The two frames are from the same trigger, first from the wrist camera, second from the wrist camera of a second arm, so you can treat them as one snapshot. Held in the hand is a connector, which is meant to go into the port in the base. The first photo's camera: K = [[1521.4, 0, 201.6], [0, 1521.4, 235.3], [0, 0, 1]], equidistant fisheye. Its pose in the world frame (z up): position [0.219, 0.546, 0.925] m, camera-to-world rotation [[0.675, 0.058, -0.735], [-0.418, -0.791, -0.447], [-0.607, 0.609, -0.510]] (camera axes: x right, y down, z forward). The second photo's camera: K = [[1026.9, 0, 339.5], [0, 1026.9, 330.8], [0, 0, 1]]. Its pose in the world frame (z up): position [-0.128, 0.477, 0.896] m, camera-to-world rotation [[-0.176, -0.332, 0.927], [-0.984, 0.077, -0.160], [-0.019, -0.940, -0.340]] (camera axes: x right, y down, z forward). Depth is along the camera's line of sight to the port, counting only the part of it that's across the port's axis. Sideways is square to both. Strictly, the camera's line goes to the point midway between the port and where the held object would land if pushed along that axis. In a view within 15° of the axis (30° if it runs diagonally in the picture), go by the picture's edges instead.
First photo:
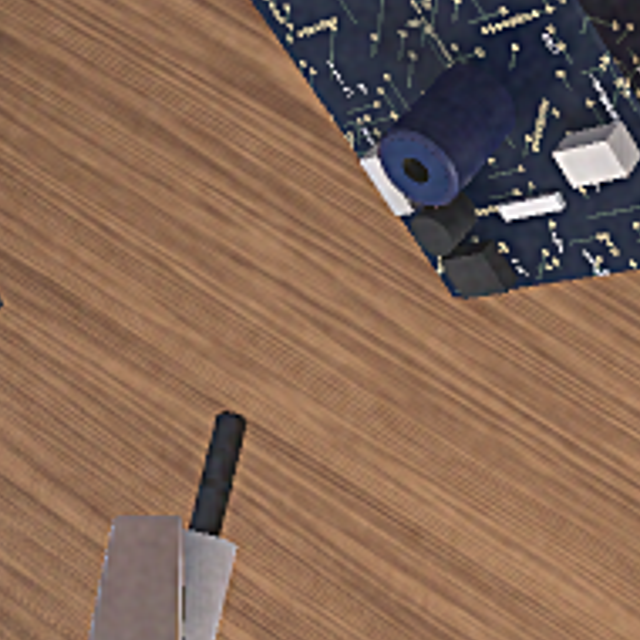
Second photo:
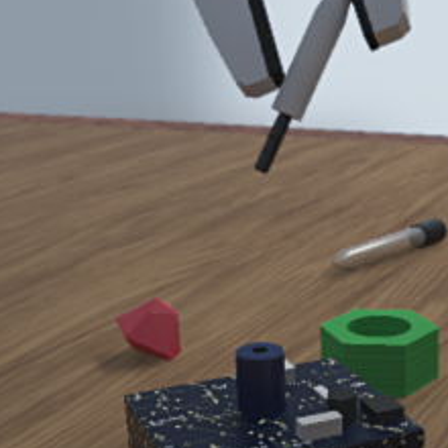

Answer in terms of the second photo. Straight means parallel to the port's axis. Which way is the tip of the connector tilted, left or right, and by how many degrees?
Left, 27 degrees
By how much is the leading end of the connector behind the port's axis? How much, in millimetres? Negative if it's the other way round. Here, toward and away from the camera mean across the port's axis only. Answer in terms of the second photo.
2.5
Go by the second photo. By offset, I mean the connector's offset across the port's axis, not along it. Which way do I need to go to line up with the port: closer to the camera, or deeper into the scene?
Closer to the camera.
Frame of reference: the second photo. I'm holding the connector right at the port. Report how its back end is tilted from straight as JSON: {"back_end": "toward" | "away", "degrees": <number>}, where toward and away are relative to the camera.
{"back_end": "away", "degrees": 12}
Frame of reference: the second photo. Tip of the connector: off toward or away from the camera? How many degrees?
Toward, 12°
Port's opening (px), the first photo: (415, 170)
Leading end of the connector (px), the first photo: (232, 415)
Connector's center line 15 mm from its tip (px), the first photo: (200, 547)
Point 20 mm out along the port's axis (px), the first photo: (324, 270)
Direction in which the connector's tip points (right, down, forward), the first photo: [0.23, -0.91, 0.34]
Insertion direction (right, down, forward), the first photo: [0.61, -0.61, 0.51]
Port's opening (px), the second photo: (259, 350)
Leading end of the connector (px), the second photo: (260, 171)
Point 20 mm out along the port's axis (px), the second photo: (255, 269)
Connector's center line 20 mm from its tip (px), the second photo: (297, 90)
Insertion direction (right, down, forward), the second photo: [0.02, 0.94, 0.34]
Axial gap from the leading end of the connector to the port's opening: 42.2 mm
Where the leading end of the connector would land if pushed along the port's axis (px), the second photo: (268, 346)
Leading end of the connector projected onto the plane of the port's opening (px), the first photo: (436, 185)
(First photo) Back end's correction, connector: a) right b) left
b
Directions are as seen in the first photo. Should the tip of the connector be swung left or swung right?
It should be swung right.
